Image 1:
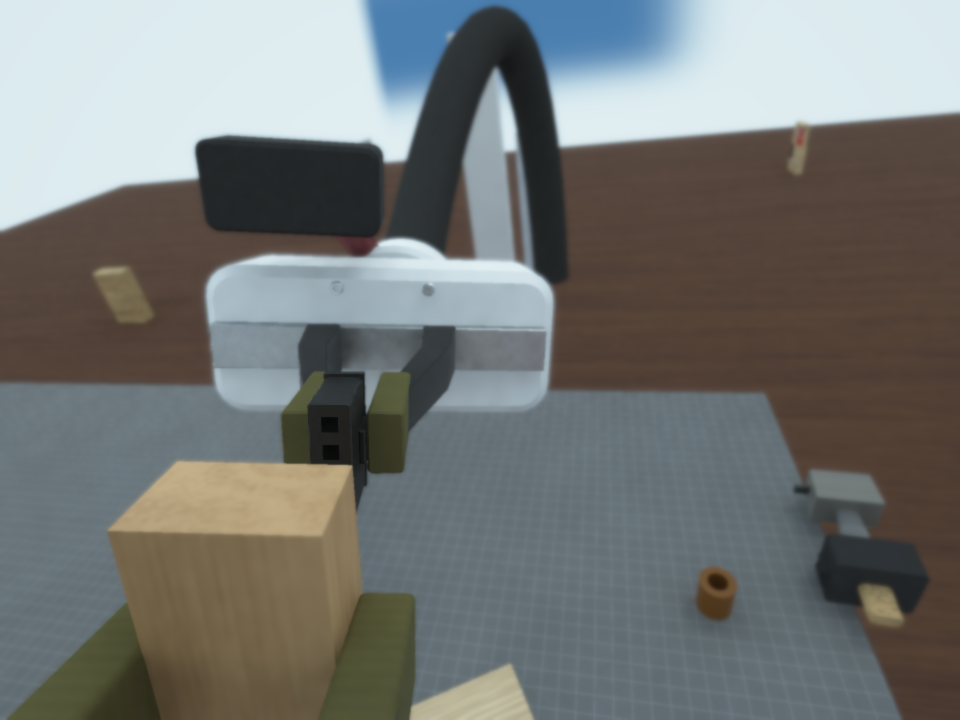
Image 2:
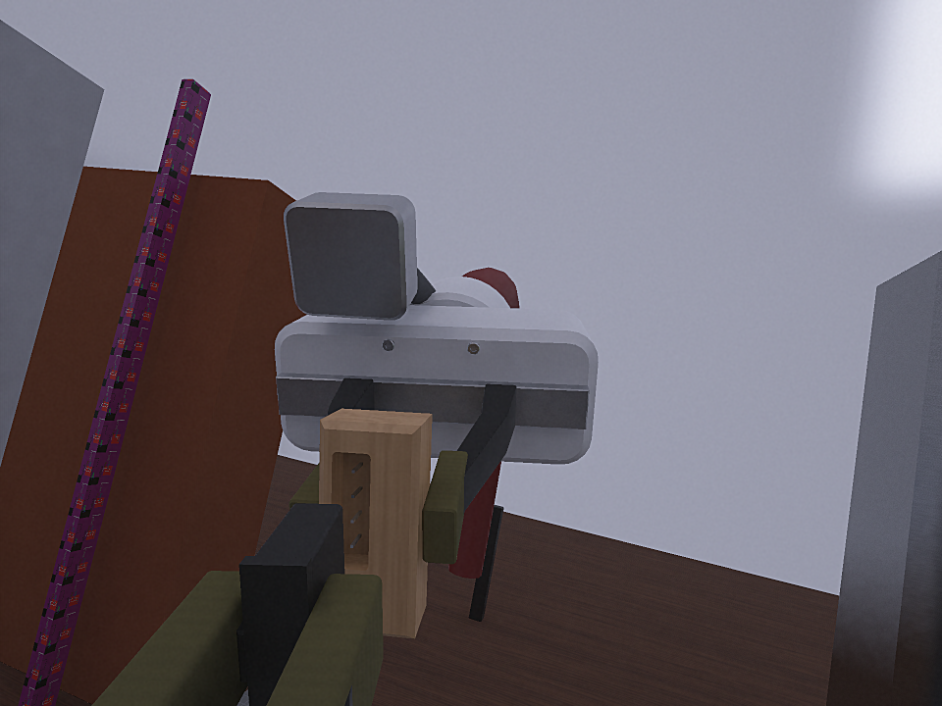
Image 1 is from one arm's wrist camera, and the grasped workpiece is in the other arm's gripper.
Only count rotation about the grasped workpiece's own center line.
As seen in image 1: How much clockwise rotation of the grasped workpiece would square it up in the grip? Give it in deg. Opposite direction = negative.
0.0

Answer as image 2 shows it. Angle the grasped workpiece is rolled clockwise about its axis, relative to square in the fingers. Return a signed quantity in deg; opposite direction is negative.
0.0
